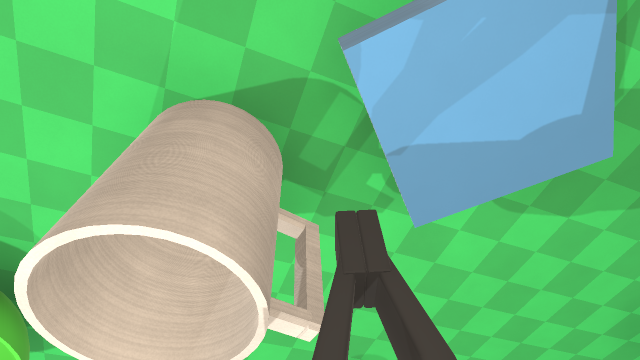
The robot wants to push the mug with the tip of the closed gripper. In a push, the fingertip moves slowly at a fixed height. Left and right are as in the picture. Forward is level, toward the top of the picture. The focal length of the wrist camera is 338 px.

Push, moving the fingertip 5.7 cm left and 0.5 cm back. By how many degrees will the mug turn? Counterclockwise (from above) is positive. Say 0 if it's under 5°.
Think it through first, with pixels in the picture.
The push goes from [354, 229] to [225, 241].
In the picture, it goes mostly left.
The center of mass is at [206, 216]. Projected to the push's height, it's at [196, 243].
The push's line passes through the center of mass.
Pushing left, through the center of mass, slides it with almost no turn.
Answer: 0

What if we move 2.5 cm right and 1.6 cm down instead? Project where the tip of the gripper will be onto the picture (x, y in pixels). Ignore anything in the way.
[401, 205]
